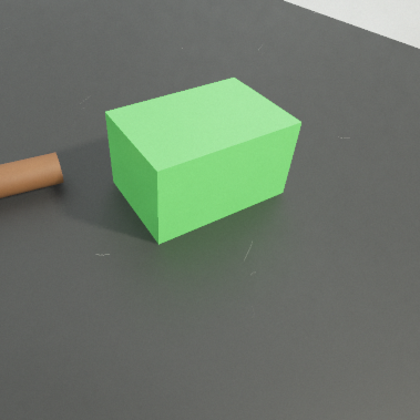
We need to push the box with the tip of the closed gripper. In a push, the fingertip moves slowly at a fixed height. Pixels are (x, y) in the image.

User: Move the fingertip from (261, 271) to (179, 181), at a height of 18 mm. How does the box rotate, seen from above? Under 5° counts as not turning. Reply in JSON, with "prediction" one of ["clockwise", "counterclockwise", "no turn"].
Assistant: {"prediction": "clockwise"}
